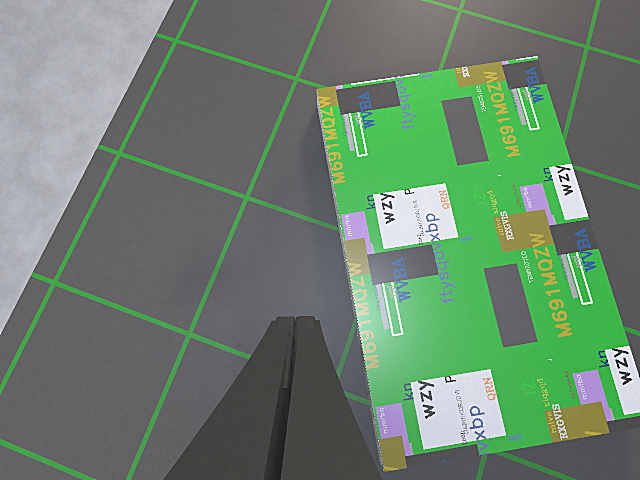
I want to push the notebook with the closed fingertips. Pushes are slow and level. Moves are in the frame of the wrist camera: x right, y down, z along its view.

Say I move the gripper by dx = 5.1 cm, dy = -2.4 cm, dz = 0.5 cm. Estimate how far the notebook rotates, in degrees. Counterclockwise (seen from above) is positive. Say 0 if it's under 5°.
0
